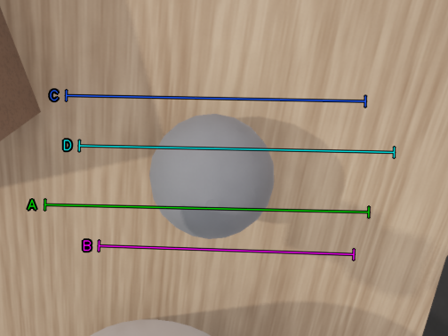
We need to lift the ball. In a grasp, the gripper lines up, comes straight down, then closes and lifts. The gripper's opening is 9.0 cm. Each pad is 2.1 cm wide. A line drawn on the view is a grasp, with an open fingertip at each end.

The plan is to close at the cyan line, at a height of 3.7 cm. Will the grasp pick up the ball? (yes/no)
no
